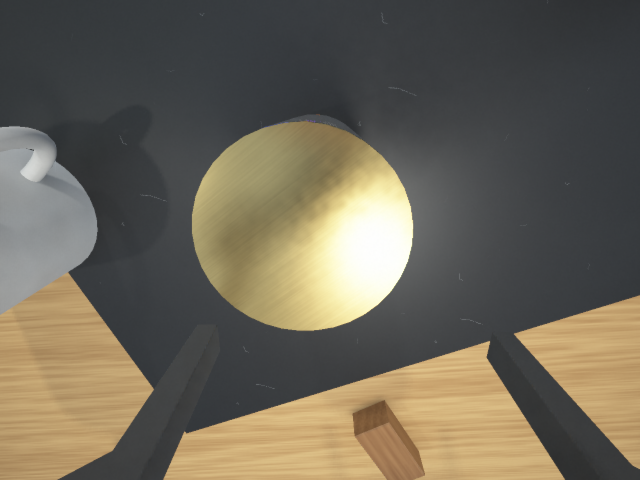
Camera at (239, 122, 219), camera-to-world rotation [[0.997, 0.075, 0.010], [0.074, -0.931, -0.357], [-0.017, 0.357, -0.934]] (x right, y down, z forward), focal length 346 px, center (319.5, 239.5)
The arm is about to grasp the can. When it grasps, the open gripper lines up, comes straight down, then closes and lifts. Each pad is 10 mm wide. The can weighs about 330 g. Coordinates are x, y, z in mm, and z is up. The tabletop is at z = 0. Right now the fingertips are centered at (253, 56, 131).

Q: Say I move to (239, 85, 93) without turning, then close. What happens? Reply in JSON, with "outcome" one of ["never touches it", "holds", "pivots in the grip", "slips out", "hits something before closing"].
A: {"outcome": "holds"}

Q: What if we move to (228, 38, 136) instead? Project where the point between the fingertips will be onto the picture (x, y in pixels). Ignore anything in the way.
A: (269, 394)

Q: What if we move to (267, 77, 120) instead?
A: (402, 269)
